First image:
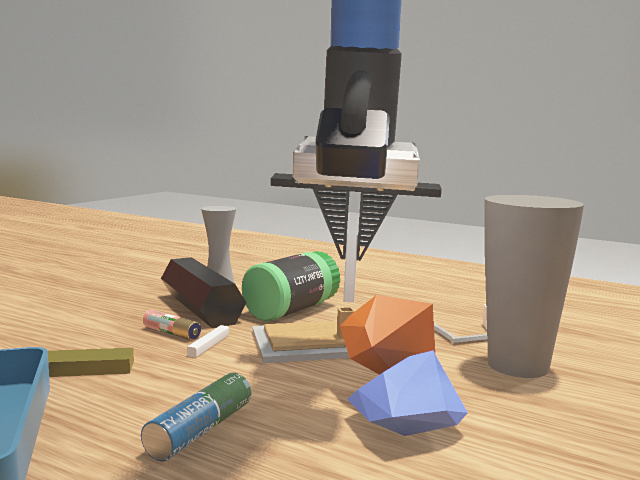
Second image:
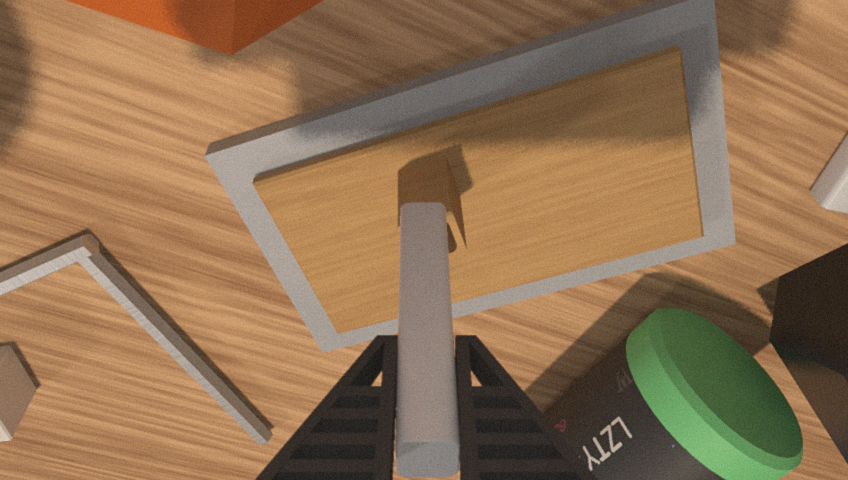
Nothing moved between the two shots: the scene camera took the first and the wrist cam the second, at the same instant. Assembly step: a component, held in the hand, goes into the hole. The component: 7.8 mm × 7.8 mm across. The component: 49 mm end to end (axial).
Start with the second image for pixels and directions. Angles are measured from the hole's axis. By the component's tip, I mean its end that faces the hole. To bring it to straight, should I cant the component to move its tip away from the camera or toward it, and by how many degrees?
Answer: Tip away from the camera, 2°
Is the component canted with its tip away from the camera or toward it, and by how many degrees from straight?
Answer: Tip toward the camera, 2°
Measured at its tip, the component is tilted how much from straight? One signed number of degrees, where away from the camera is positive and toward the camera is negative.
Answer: -2°
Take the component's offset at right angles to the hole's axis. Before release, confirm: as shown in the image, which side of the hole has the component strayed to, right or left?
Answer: Left
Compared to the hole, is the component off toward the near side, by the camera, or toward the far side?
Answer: Toward the near side, 12 mm.
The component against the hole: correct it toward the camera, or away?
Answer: away
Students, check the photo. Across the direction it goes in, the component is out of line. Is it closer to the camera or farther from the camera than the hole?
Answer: Closer
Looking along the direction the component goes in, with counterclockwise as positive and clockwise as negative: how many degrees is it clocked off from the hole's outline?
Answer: -18°
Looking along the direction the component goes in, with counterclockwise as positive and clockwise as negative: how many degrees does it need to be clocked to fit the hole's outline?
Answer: 18°
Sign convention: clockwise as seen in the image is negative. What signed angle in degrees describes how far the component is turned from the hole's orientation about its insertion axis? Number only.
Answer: -18
